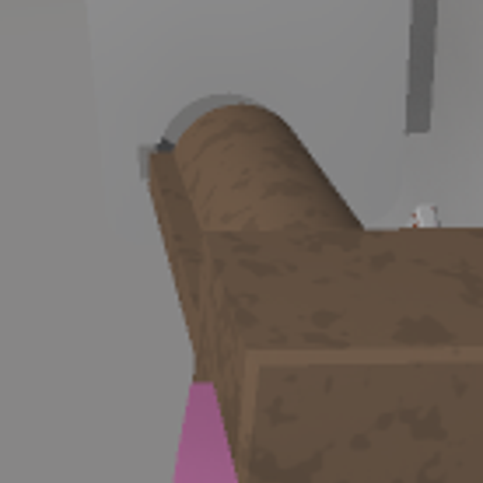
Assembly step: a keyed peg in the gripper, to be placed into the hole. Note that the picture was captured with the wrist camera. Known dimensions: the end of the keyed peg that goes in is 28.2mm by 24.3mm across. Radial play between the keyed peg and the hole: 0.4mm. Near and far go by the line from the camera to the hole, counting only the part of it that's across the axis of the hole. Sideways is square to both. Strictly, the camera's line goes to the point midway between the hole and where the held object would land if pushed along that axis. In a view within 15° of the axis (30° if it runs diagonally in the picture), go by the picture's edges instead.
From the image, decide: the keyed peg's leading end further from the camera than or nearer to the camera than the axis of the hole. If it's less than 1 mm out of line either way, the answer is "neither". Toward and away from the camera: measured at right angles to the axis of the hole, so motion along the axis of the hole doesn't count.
nearer

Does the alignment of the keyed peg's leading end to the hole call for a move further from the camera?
yes

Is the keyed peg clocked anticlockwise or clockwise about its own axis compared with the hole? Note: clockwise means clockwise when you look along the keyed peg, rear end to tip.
clockwise

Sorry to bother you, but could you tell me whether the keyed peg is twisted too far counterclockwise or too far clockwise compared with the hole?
Clockwise

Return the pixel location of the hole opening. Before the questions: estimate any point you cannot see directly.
(221, 154)

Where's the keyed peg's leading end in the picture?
(235, 168)

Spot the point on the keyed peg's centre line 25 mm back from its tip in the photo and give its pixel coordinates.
(263, 222)

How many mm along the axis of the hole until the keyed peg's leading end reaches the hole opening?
16.4 mm

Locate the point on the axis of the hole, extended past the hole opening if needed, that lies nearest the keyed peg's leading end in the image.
(233, 185)

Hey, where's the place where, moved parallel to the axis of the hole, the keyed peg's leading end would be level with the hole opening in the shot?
(223, 138)

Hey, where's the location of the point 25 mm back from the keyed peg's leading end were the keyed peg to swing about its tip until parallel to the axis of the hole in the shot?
(258, 223)
